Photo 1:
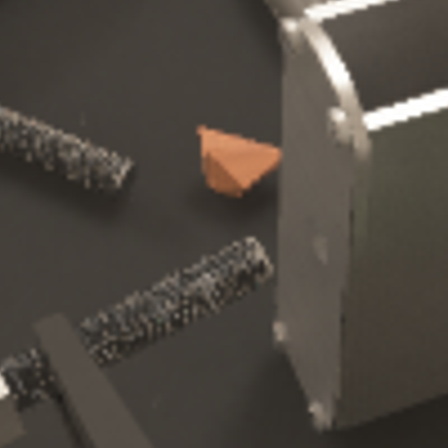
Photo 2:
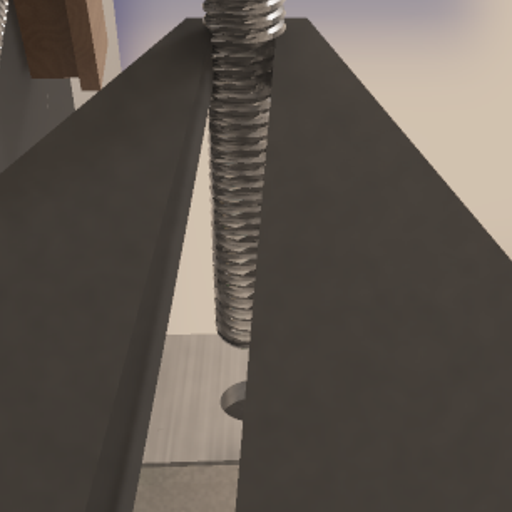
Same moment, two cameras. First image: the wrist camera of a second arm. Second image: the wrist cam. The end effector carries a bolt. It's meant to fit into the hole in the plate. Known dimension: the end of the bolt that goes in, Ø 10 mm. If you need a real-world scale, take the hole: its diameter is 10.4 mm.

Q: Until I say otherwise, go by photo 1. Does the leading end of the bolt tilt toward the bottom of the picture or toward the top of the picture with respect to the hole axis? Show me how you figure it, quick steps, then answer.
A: Leading end at (260, 258)
50 mm back along its center line: (21, 383)
If it were straight, that would be at (2, 342)
The difference has a component of 44.5 px toward the bottom of the picture
At about 5.62 px/mm, that's 44.5 / 5.62 = 7.9 mm
Its tail end leans asin(7.9 / 50) = 9° that way, so its leading end points toward the top of the picture
=> up
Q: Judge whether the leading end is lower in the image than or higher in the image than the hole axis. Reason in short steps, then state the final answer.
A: Leading end at (260, 258), hole at (316, 235)
Gap along the axis ≈ 11.7 mm
Pushed straight in, it lands at (317, 240)
Its miss has a component of 4.8 px toward the bottom of the picture
Scale that way ≈ 5.31 px/mm
Offset = 4.8 / 5.31 = 0.9 mm
=> lower
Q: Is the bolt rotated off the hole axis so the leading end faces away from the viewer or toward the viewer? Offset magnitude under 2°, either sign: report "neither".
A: away
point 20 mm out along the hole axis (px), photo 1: (217, 267)
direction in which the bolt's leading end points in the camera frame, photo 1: [0.84, -0.40, 0.36]
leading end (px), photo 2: (251, 327)
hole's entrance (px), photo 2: (257, 399)
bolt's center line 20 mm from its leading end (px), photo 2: (248, 205)
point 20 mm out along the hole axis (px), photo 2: (254, 269)
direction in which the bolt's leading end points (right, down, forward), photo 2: [0.00, 0.90, 0.43]
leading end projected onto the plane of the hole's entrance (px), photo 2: (253, 403)
